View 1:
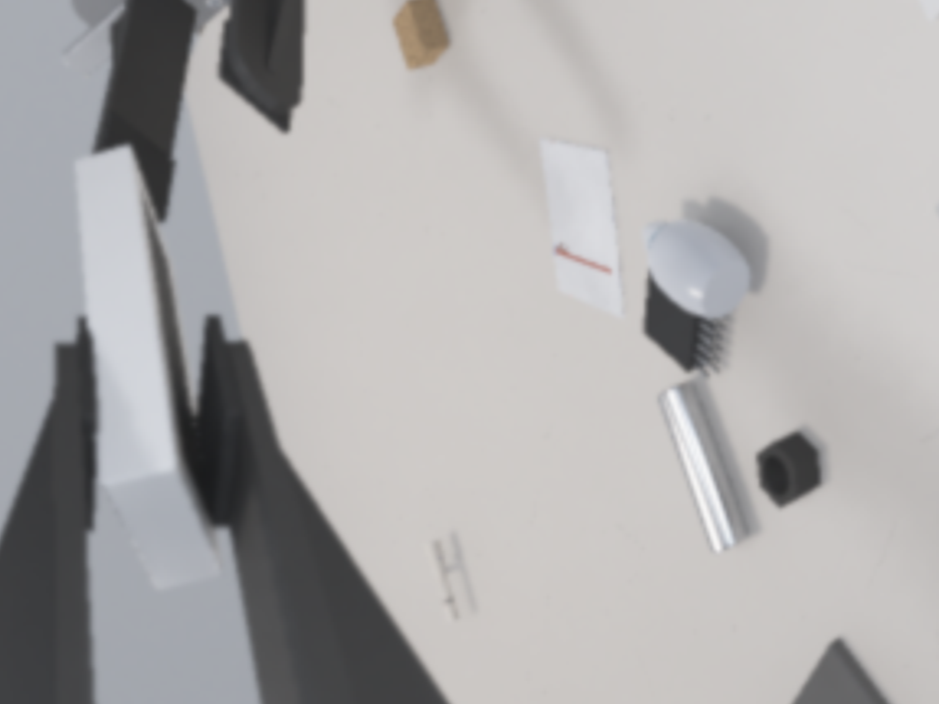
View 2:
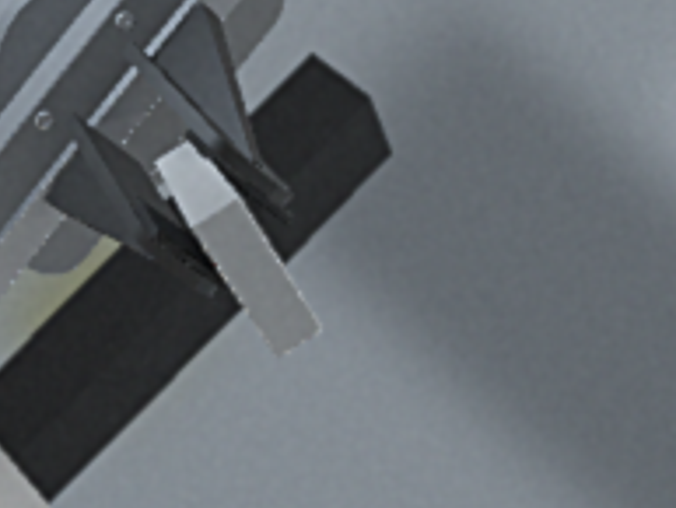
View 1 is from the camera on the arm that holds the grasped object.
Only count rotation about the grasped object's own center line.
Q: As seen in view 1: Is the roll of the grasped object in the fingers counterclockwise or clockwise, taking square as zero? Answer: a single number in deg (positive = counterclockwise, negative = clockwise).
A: 19
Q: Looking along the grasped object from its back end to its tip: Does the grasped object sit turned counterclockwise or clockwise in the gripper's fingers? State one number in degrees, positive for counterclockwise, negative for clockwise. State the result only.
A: 19
